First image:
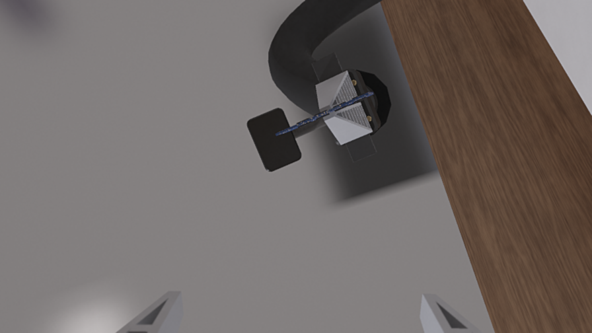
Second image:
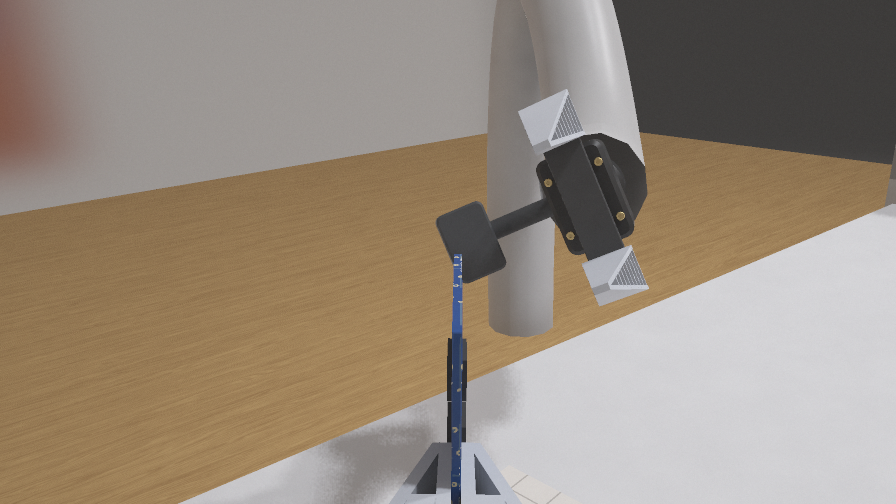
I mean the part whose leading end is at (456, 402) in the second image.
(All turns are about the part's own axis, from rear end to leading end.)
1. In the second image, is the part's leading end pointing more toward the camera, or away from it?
Away
